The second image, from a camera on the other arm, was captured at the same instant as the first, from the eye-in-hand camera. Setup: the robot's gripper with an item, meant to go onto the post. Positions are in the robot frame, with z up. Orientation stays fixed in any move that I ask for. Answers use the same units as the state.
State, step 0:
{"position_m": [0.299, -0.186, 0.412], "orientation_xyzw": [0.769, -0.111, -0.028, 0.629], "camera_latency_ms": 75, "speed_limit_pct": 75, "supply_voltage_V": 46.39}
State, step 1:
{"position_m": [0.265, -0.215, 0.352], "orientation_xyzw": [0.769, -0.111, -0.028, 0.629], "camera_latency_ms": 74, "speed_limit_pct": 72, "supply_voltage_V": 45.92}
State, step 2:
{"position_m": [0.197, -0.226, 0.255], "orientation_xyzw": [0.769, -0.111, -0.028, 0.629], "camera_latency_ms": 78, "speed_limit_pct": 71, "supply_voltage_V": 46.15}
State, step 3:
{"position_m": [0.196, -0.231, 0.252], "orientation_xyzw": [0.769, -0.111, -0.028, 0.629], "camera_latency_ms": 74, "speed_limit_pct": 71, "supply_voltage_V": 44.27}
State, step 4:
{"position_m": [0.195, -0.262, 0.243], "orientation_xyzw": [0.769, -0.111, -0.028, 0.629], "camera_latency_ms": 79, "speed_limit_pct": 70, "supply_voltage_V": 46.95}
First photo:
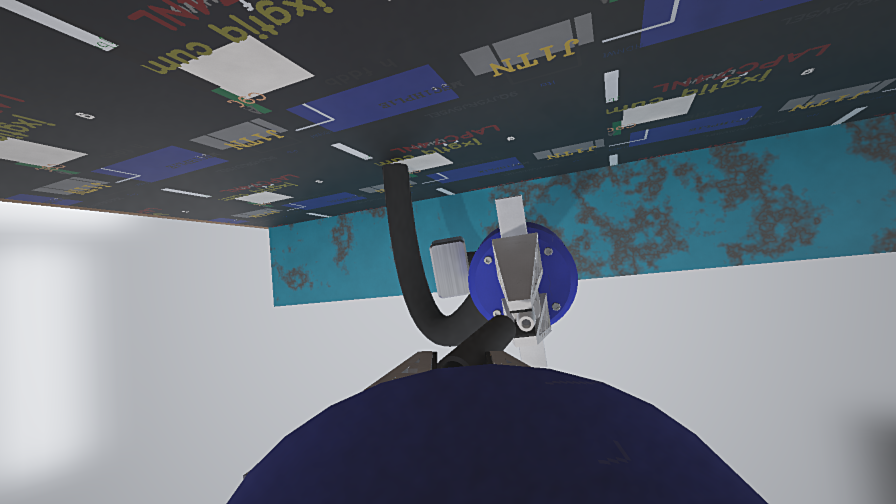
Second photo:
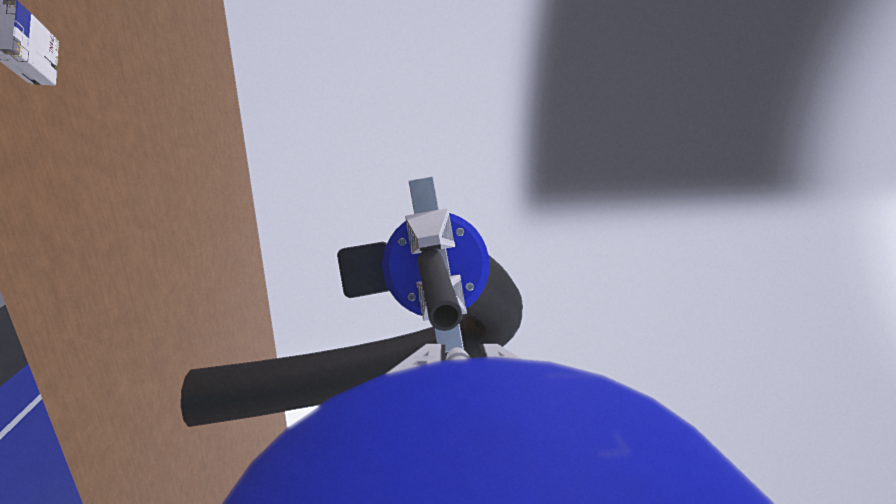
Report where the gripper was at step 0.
[0.299, -0.186, 0.412]
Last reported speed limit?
70%
